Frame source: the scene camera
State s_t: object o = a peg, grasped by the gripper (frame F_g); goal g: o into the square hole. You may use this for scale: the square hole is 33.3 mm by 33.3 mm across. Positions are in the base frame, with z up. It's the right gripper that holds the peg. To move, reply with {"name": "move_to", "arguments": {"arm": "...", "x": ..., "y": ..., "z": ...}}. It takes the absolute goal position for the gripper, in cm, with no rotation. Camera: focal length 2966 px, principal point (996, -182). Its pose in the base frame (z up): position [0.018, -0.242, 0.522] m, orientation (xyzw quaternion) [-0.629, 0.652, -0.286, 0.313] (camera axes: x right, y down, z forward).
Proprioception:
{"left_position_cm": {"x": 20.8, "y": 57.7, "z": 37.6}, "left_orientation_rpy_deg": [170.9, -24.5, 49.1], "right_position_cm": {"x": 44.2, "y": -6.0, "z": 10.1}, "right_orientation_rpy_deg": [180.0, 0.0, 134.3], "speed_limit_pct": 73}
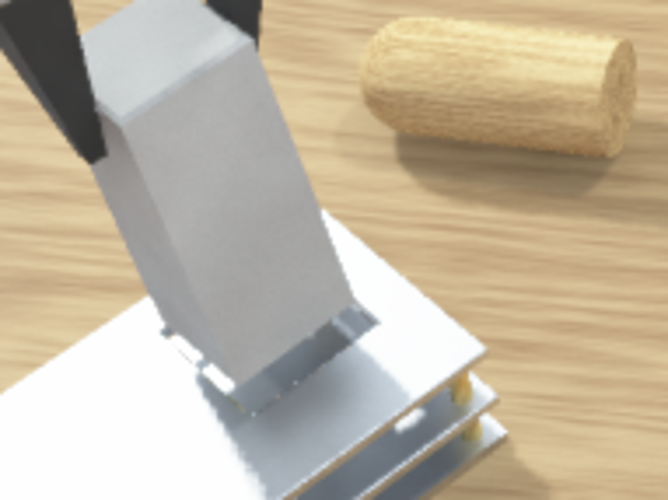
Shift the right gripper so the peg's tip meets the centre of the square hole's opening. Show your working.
Now at {"x": 44.2, "y": -6.0, "z": 10.1}
Move by {"x": 0.5, "y": 0.1, "z": -1.0}
x: 44.2 + 0.5 = 44.7
y: -6.0 + 0.1 = -5.9
z: 10.1 - 1.0 = 9.1
Answer: {"name": "move_to", "arguments": {"arm": "right", "x": 44.7, "y": -5.9, "z": 9.1}}

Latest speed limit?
73%

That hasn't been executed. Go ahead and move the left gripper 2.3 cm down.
{"name": "move_to", "arguments": {"arm": "left", "x": 20.8, "y": 57.7, "z": 35.3}}
